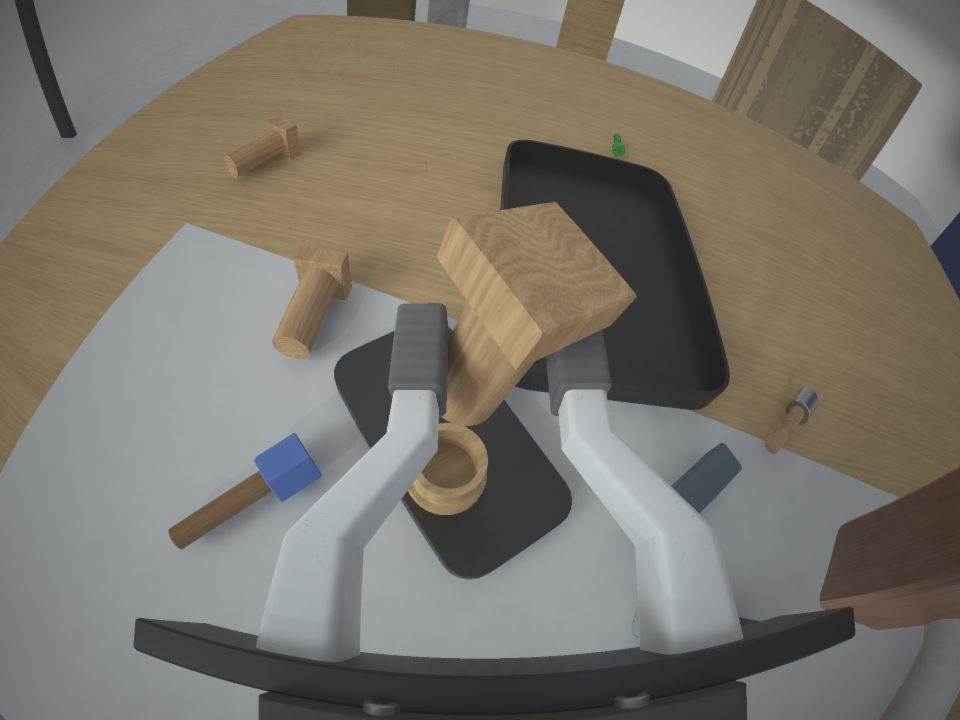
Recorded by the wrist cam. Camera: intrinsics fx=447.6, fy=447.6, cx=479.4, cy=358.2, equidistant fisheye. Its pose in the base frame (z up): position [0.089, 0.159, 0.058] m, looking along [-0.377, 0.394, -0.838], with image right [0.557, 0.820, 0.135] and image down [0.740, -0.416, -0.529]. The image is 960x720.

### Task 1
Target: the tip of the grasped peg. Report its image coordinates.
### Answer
(462, 393)
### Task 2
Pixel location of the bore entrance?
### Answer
(449, 458)
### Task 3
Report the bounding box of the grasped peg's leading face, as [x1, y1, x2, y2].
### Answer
[427, 362, 495, 426]
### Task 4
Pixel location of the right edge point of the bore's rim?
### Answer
(479, 465)
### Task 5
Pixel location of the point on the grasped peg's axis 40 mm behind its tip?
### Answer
(527, 292)
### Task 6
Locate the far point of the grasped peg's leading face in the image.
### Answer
(468, 364)
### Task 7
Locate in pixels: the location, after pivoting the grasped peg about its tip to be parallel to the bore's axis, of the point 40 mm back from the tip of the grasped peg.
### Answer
(485, 288)
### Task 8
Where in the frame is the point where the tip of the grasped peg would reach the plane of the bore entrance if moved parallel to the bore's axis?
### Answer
(449, 454)
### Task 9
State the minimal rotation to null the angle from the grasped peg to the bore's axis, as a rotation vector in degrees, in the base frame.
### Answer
[10, -6, 0]
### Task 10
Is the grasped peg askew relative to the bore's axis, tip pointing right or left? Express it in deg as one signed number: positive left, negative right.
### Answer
11
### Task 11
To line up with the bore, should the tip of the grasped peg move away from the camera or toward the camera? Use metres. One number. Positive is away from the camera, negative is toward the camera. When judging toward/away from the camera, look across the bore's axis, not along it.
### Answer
-0.0013
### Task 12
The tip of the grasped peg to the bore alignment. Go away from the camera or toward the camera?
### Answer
Toward
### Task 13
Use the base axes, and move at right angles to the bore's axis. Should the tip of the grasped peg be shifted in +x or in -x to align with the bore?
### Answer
+x
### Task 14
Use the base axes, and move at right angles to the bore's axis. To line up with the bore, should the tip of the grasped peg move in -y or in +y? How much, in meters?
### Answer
-y, 0.0007 m
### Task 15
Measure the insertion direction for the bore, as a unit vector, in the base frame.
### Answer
[0.00, 0.00, -1.00]
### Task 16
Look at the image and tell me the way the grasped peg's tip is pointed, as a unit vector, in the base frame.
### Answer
[-0.10, -0.17, -0.98]
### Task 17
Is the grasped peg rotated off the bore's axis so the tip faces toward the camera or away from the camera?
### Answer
Toward
